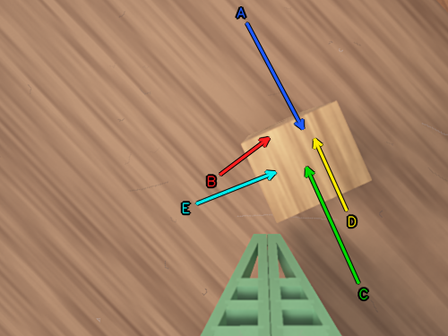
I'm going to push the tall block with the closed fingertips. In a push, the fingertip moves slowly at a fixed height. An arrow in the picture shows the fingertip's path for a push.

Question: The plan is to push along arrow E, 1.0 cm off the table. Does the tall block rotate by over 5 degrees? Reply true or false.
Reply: true
